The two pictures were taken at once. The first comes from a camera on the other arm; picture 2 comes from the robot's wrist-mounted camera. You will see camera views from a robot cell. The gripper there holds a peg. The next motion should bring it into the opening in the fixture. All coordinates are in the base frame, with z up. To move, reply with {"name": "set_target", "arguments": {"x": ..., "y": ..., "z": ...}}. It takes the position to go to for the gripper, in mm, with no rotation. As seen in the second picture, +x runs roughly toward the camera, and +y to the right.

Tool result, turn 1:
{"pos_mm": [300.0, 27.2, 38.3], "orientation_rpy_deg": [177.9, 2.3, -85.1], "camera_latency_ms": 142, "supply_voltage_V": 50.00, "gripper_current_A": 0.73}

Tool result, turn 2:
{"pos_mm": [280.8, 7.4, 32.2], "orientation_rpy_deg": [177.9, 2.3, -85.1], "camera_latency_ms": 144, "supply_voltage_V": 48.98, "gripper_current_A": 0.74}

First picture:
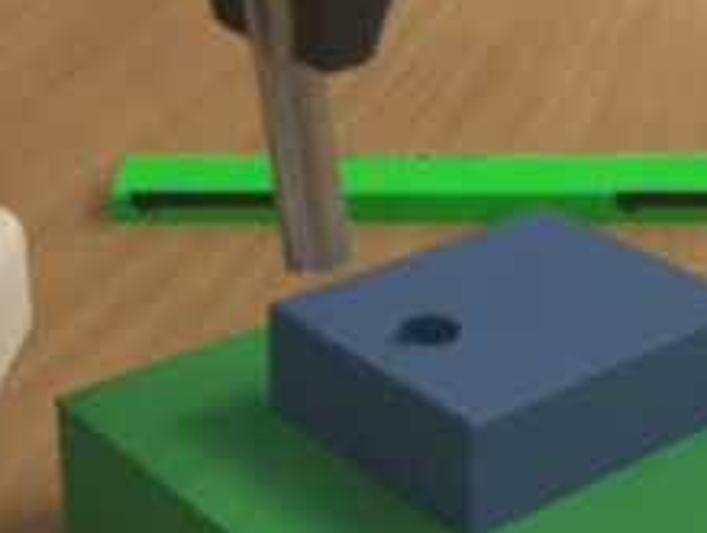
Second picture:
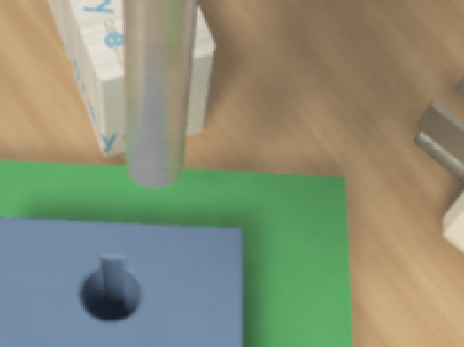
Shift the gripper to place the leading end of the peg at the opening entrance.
{"name": "set_target", "arguments": {"x": 293.7, "y": 2.6, "z": 20.3}}

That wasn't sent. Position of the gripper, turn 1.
[300.0, 27.2, 38.3]

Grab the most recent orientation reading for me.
[177.9, 2.3, -85.1]
